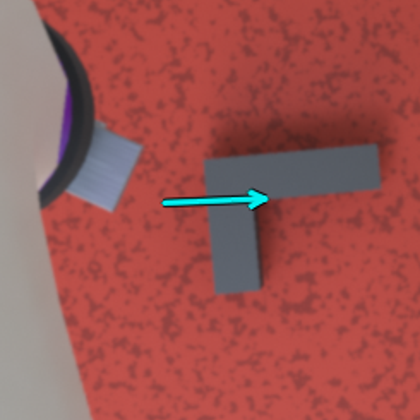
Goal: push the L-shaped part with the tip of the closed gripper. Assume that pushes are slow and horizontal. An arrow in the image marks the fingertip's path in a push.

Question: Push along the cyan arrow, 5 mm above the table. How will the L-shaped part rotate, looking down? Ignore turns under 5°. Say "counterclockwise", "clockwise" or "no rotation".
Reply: no rotation
